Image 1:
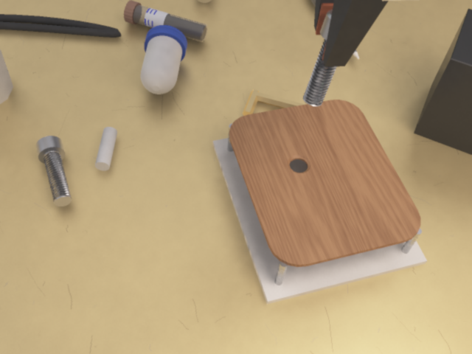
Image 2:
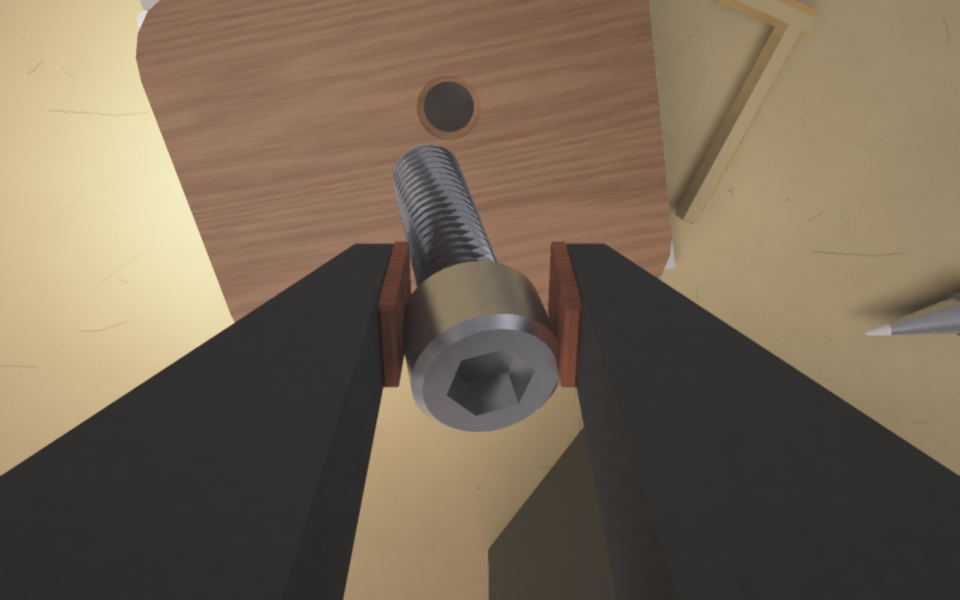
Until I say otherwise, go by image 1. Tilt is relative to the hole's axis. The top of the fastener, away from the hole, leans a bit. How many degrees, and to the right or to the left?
6° to the right
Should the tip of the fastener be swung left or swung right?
It should be swung right.
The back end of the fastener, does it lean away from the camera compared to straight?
Yes
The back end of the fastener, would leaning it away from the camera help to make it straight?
No
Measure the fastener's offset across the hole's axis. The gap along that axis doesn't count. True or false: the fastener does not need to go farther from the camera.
False
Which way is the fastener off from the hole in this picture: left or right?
left
